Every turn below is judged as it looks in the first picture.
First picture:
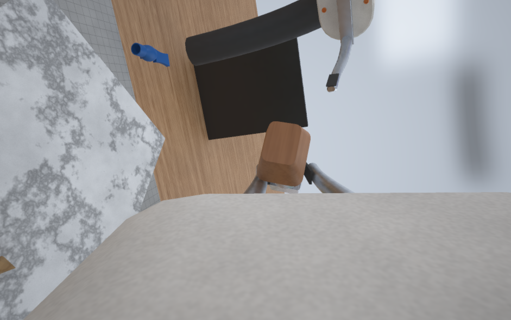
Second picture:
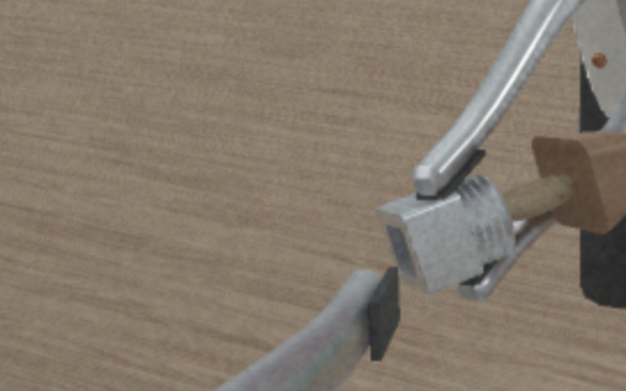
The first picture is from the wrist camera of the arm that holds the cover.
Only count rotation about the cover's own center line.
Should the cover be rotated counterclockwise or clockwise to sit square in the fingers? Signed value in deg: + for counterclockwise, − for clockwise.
+14
